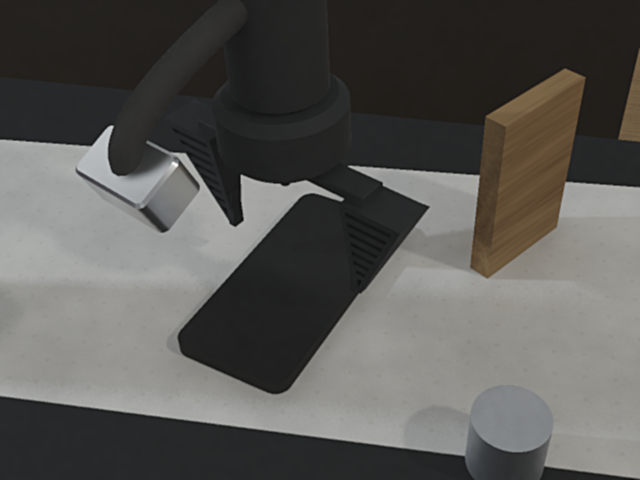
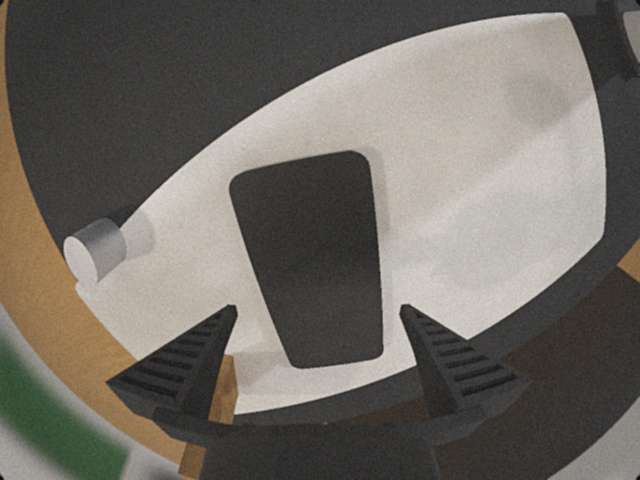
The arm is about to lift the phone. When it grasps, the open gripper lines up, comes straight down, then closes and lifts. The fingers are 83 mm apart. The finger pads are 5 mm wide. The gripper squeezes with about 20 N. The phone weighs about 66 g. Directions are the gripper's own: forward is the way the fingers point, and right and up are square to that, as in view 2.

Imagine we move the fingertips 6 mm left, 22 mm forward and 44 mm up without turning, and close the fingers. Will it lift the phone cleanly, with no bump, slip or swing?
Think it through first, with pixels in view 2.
Open fingertips: (225, 215) and (388, 214)
Their height above the table: 6 mm
Way in: clear.
The fingers overlap it by 3 mm from their tips.
Width at the pads: 70 mm
Once gripped, the pads press on it about 10° from head-on.
Weight: about 66 g
Center of mass: (321, 286), 45 mm horizontally from the middle of where it's gripped
The pads can hold that.
Answer: Yes.

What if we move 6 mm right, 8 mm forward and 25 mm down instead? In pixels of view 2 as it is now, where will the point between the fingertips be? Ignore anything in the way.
(329, 335)

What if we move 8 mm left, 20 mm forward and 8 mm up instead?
(303, 276)

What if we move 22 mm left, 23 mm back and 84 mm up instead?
(242, 130)
